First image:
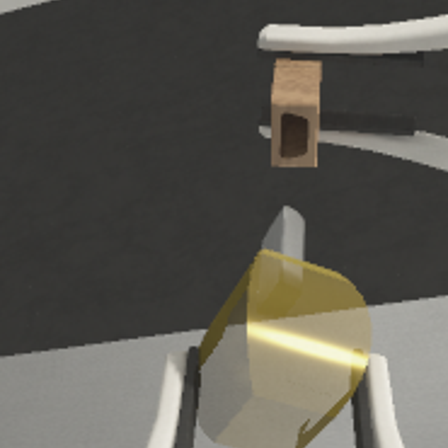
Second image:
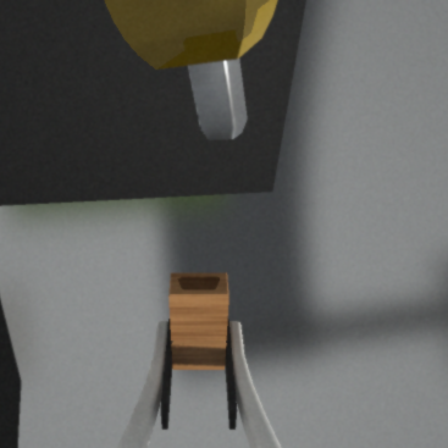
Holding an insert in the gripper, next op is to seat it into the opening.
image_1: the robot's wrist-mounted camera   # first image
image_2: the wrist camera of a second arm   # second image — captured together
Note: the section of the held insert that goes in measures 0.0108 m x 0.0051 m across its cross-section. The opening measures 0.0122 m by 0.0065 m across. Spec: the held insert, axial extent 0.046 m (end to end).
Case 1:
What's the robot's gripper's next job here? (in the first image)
Tilt the insert's rear end 12° toward the camera, pivoting on its tip. Twist it 24° counterclockwise, as seen from its rear end. Move the insert 0.6 mm right and 5.4 mm away from the camera. Then slide it straight in.
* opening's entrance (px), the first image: (294, 136)
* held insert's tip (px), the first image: (285, 220)
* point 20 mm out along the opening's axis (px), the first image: (290, 184)
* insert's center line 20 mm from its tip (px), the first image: (280, 302)
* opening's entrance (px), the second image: (198, 283)
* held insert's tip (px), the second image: (223, 136)
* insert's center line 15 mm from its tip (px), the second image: (210, 63)
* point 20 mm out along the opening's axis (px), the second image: (198, 221)
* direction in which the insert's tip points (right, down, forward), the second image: [0.21, 0.74, 0.64]
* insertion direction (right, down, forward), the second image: [0.01, 0.76, 0.65]
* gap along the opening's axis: 41.3 mm
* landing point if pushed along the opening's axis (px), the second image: (217, 282)
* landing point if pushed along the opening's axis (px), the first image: (293, 115)
